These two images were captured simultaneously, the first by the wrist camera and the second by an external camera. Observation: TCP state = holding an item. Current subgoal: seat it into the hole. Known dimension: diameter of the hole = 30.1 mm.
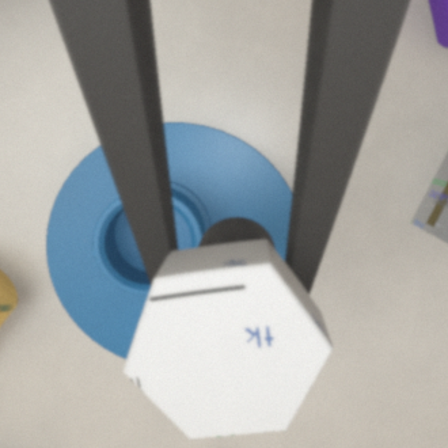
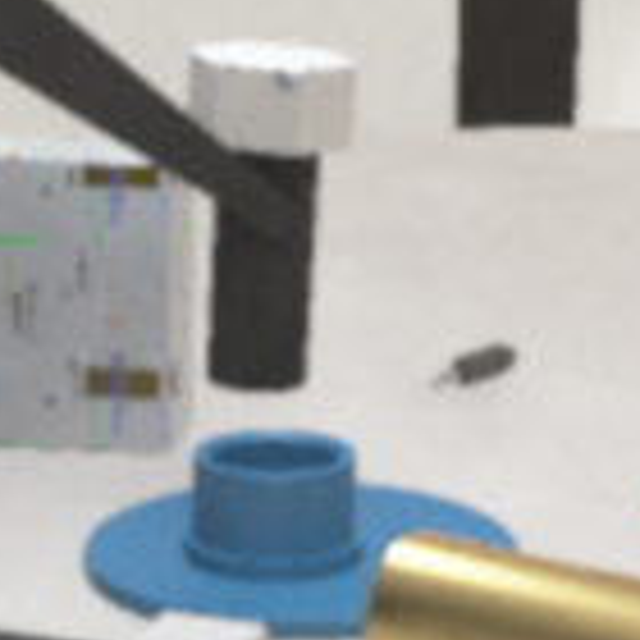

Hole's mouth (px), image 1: (146, 244)
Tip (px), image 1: (236, 253)
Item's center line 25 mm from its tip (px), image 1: (234, 275)
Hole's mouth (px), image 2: (275, 451)
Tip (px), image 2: (256, 379)
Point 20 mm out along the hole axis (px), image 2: (276, 366)
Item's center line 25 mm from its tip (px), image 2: (261, 278)
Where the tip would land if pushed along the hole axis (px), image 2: (256, 415)
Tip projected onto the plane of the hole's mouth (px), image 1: (236, 248)

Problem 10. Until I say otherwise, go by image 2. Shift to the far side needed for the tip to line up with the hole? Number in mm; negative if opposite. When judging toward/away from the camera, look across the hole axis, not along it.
-29.9

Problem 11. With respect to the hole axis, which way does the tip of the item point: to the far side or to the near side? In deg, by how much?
1° to the far side

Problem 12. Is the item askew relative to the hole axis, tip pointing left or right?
Left

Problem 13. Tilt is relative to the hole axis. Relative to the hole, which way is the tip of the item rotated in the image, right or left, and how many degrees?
Left, 2 degrees

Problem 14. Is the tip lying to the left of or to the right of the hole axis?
Left

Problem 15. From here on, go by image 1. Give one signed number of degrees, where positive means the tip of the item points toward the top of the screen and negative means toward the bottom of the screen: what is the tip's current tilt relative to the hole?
2

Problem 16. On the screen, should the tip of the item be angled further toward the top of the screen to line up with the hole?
No

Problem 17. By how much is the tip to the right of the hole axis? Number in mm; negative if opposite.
30.2

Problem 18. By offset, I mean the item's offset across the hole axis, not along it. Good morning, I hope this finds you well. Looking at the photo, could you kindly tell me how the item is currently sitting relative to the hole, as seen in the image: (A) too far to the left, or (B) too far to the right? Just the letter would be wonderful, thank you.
B
